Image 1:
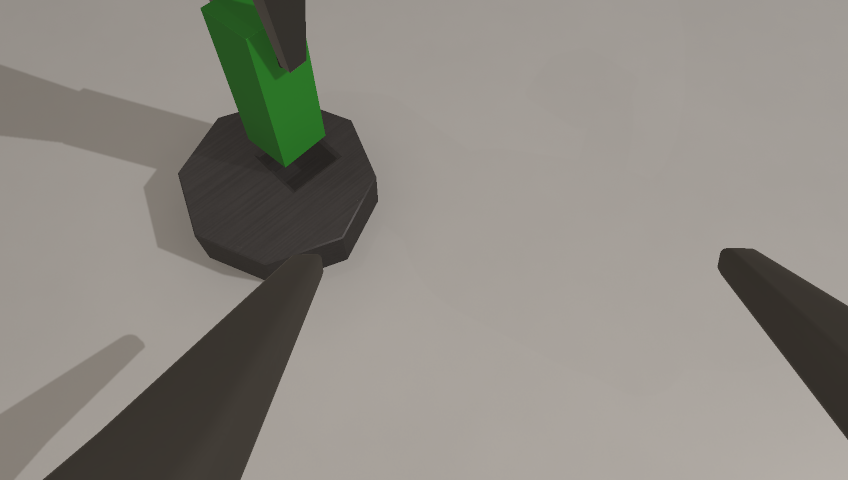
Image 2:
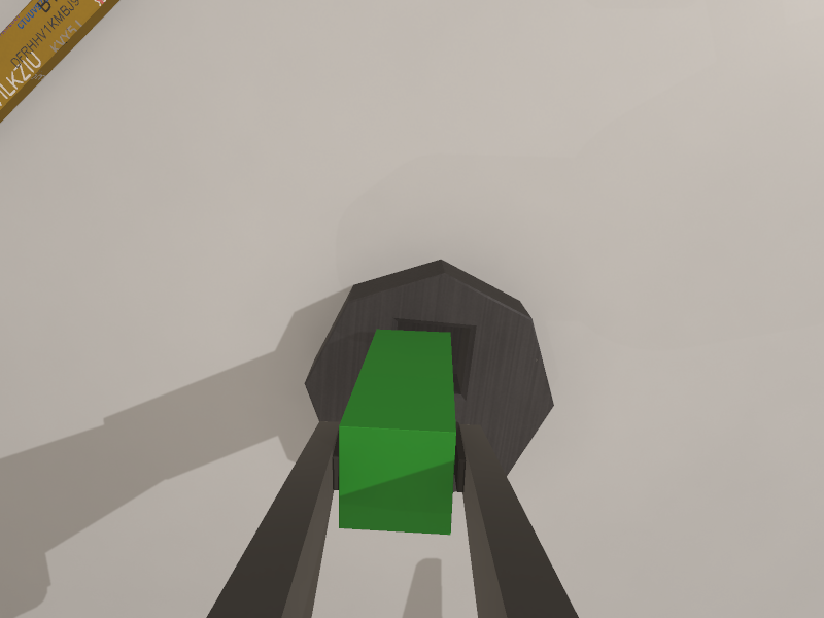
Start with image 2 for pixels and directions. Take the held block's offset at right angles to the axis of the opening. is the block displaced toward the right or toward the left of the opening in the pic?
toward the left
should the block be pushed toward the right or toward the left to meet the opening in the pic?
toward the right
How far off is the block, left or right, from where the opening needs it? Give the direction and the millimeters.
6.7 mm left
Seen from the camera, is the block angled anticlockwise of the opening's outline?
Yes
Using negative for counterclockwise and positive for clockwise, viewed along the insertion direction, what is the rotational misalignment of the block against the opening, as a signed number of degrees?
-4°
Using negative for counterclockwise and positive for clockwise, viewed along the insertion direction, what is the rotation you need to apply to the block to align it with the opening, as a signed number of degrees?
+4°
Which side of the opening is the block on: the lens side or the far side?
the lens side
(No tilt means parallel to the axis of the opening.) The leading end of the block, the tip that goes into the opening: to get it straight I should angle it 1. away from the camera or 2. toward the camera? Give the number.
2
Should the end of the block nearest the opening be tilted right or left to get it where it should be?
left
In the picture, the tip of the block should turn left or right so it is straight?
left
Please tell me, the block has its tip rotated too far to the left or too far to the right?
Too far to the right.
